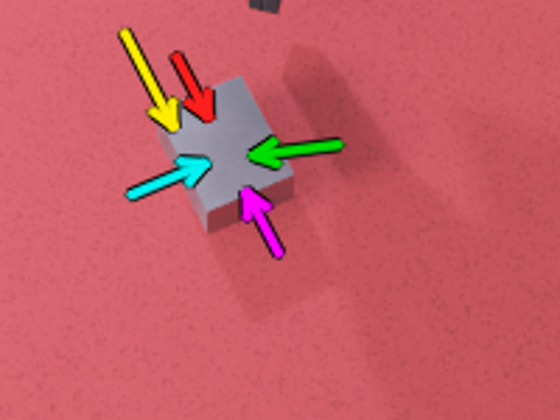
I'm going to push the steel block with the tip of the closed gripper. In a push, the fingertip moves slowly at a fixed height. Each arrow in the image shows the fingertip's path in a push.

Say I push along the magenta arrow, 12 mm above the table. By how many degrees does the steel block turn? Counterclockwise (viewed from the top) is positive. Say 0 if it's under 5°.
0
